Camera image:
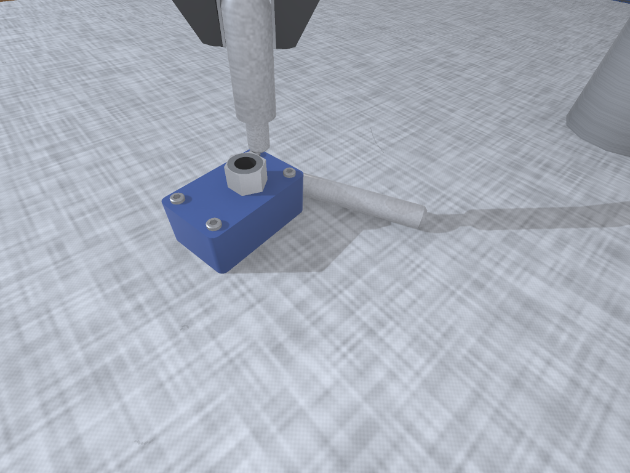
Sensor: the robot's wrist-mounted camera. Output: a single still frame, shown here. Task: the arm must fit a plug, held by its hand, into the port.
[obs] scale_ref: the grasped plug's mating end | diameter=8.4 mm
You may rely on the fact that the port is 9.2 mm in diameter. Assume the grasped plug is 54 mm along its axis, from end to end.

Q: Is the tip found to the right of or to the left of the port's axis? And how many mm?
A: Right, 6.2 mm
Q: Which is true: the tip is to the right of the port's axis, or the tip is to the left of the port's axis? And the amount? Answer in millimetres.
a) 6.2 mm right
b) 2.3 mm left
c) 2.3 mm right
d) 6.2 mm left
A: a
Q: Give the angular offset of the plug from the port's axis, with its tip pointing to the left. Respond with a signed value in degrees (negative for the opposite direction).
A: 0
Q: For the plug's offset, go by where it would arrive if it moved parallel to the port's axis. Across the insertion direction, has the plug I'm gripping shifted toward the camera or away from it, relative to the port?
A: It has shifted toward the camera.
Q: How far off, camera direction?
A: 4.6 mm too close to the camera.
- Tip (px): (259, 148)
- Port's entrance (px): (245, 163)
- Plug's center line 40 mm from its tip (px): (248, 32)
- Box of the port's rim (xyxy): [234, 156, 256, 169]
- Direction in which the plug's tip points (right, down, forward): [-0.05, 0.68, 0.73]
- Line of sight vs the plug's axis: 58°
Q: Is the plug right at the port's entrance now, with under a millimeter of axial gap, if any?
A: No
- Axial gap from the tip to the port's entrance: 9.3 mm
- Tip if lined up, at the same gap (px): (242, 143)
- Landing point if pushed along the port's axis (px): (261, 168)
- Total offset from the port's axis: 7.7 mm
